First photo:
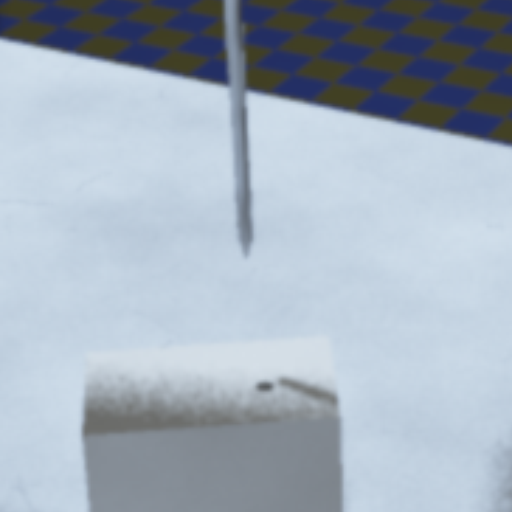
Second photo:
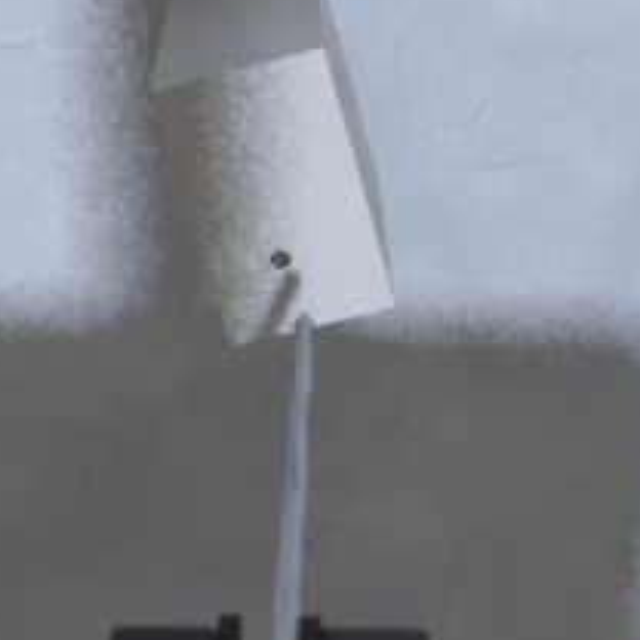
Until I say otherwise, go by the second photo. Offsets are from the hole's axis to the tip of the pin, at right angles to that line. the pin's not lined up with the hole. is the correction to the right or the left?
to the left
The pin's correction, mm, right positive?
-2.4 mm
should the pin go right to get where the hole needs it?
no
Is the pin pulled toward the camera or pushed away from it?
pulled
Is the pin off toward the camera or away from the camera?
toward the camera
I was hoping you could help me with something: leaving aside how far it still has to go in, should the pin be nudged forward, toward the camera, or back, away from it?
back
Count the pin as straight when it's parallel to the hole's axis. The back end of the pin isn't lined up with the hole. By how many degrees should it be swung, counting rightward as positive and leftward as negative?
+2.3°
